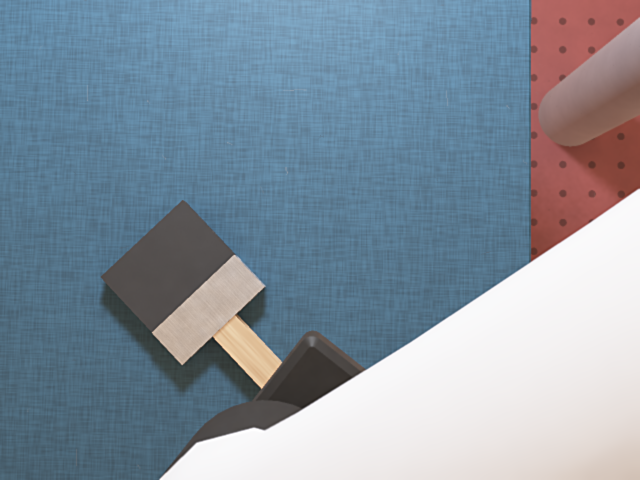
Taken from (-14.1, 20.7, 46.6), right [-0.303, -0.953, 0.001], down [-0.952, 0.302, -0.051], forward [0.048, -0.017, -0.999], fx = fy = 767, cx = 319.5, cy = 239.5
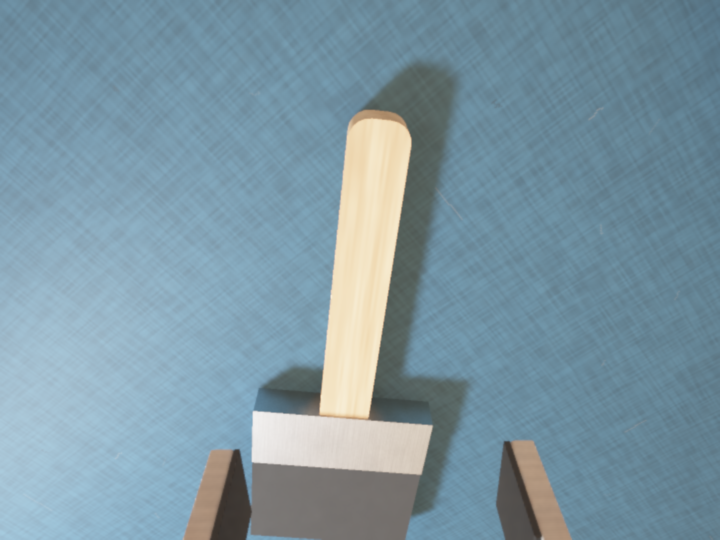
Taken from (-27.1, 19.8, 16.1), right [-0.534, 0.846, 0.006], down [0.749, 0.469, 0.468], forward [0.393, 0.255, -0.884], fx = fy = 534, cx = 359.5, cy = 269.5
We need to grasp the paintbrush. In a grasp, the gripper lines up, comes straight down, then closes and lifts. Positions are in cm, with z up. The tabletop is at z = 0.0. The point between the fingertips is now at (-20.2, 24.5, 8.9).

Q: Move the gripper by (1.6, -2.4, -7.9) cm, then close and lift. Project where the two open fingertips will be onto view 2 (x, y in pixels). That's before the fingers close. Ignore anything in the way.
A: (201, 282) and (352, 277)

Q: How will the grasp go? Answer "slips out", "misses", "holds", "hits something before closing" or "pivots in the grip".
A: hits something before closing

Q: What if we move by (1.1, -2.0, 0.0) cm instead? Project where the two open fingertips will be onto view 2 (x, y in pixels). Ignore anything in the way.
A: (128, 476) and (382, 469)

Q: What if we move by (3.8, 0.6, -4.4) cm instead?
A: (233, 443) and (398, 438)

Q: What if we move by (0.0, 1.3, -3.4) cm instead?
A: (316, 391) and (507, 385)

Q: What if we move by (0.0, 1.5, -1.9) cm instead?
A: (320, 437) and (530, 431)

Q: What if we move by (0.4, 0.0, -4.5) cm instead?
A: (269, 352) and (450, 346)
